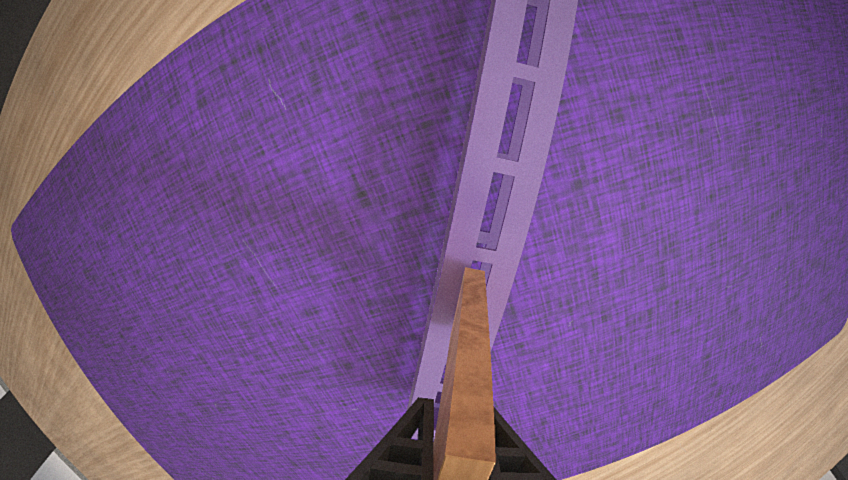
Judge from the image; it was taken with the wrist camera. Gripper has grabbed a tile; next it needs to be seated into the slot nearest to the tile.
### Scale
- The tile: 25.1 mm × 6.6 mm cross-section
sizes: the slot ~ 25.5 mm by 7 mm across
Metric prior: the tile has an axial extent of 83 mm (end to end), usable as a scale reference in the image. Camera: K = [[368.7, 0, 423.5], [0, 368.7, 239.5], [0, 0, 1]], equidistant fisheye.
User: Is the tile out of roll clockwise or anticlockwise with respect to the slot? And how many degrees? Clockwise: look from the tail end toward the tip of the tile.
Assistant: 1 deg anticlockwise
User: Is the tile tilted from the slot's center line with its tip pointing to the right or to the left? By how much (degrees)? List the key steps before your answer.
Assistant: Tip at [467, 303]
50 mm back along its center line: [461, 390]
If it were straight, that would be at [478, 412]
The difference has a component of 14.3 px to the left
At about 4.51 px/mm, that's 14.3 / 4.51 = 3.2 mm
Its tail end leans asin(3.2 / 50) = 4° that way, so its tip points to the right
Final answer: 4 deg right
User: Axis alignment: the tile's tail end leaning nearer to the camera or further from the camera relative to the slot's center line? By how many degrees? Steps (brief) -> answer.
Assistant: Tip at [467, 303]
50 mm back along its center line: [461, 390]
If it were straight, that would be at [478, 412]
The difference has a component of 21.9 px nearer to the camera
At about 3.05 px/mm, that's 21.9 / 3.05 = 7.2 mm
Its tail end leans asin(7.2 / 50) = 8° that way, so its tip points further from the camera
Final answer: 8 deg nearer
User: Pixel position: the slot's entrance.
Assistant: [474, 294]
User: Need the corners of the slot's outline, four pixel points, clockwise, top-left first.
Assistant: [472, 260], [492, 263], [475, 326], [456, 323]
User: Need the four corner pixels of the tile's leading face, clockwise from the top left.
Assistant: [465, 266], [484, 270], [469, 336], [450, 333]
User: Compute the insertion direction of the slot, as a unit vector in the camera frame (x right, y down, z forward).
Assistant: [0.05, -0.35, 0.94]
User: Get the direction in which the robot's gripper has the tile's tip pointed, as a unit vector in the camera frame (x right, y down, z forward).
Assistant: [0.13, -0.22, 0.97]
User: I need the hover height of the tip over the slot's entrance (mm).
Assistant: 3.3
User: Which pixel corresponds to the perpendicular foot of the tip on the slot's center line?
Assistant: [474, 299]
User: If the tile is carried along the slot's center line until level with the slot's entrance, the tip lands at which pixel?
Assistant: [466, 298]
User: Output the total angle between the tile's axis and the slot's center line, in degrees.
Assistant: 9
